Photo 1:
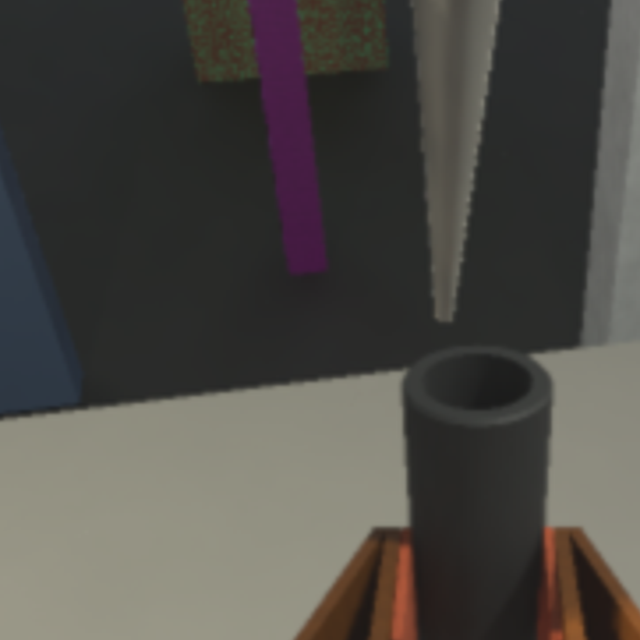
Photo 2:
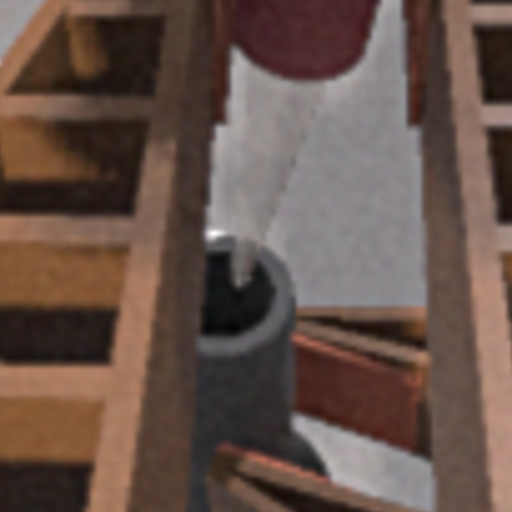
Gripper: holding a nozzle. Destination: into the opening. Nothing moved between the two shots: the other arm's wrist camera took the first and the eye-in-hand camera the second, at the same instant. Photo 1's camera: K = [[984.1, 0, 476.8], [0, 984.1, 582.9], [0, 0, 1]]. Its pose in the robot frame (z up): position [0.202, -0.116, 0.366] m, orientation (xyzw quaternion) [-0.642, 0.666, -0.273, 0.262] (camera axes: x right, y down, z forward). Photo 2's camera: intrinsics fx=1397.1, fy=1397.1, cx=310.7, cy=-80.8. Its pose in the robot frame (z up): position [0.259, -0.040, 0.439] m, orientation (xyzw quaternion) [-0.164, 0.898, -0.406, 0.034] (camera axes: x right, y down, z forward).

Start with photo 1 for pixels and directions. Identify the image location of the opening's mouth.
[477, 380]
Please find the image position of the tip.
[443, 317]
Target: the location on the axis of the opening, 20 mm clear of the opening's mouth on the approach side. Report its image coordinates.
[477, 177]
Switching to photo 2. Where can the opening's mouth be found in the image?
[222, 293]
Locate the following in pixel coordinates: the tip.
[240, 279]
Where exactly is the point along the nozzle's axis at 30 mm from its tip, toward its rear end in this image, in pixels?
[287, 77]
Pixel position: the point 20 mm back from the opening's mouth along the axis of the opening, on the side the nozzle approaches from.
[216, 173]
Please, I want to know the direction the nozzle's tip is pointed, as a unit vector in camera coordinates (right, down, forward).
[-0.17, 0.75, 0.64]
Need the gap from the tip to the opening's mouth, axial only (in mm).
9 mm
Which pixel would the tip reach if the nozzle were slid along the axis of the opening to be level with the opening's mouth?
[242, 327]
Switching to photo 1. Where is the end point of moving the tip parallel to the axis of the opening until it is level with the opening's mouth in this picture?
[445, 399]
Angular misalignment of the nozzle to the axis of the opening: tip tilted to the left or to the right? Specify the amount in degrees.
Left, 3°
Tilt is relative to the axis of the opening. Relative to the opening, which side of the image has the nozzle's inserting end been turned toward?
Left
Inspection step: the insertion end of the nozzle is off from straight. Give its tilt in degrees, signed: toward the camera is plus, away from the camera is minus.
-9°
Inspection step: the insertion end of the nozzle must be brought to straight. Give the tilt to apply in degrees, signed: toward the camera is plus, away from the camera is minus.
9°
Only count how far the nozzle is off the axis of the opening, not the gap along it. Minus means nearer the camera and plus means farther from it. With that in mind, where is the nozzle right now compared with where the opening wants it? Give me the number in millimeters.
-3 mm
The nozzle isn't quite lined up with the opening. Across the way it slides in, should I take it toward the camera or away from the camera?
away
